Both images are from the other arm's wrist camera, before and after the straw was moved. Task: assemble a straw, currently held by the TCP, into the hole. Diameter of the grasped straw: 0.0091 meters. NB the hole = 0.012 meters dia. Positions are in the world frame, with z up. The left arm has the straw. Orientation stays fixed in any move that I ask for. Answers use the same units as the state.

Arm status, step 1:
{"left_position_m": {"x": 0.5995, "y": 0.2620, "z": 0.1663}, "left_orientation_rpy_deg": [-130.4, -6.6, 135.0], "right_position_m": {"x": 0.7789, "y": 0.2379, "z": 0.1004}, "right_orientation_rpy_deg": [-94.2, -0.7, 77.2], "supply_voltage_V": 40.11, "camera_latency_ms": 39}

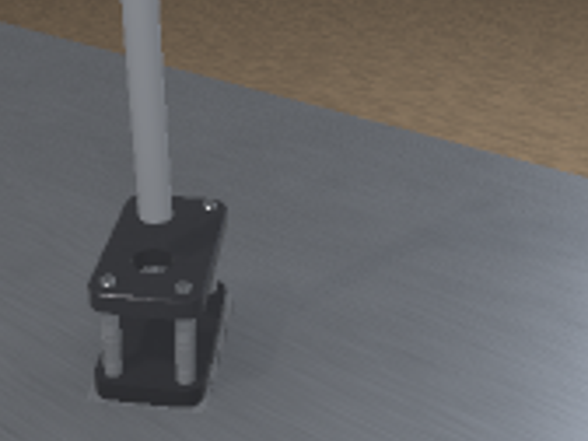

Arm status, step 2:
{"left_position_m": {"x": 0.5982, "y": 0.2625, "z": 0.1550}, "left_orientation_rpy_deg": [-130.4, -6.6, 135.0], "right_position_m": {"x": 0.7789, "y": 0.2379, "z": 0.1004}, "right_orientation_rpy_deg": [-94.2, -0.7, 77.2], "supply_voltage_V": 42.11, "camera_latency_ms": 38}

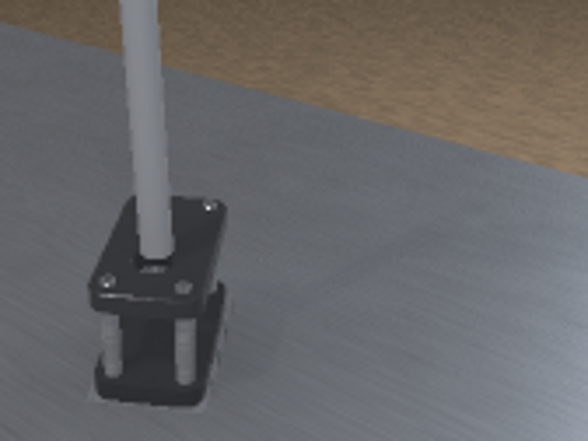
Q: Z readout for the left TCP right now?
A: 0.1550
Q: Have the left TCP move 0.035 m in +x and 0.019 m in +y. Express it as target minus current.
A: {"x": 0.0350, "y": 0.0190, "z": 0.0000}
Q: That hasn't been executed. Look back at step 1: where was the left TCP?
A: {"x": 0.5995, "y": 0.2620, "z": 0.1663}
